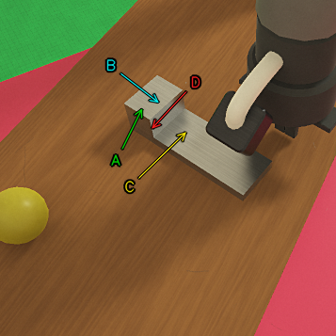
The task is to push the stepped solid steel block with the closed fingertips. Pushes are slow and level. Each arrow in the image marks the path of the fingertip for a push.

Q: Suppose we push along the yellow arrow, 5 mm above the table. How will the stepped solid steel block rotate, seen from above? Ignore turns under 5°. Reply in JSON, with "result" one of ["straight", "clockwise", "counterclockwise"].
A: {"result": "straight"}
